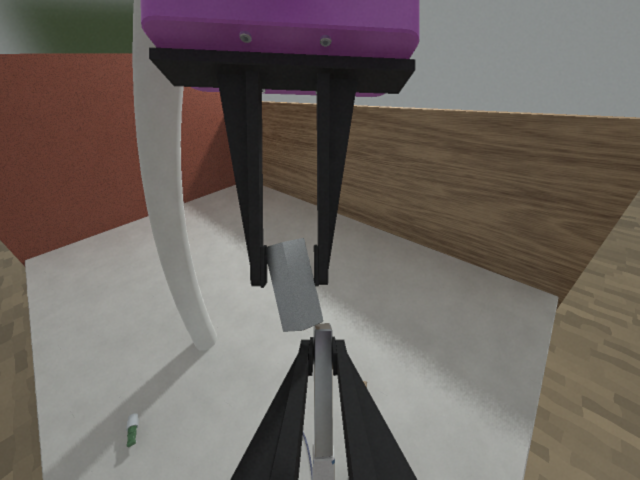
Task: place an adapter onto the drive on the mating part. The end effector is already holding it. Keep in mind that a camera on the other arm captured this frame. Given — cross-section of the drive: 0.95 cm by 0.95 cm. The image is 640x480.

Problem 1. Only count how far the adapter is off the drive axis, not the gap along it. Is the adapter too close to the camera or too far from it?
Too close

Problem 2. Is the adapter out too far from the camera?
No

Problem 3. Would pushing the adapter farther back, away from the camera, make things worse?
No

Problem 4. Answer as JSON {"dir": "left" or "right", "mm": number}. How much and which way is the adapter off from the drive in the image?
{"dir": "left", "mm": 9.8}

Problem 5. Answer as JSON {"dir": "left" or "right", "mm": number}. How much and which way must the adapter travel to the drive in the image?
{"dir": "right", "mm": 9.8}

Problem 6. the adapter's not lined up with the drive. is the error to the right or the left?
to the left

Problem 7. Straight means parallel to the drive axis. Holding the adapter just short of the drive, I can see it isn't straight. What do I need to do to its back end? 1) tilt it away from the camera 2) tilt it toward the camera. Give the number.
2

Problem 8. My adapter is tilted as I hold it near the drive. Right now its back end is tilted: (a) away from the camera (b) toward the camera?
a

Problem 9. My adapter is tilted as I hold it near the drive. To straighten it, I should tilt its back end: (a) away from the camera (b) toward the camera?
b

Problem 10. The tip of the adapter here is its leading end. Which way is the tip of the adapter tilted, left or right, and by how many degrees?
Right, 13 degrees
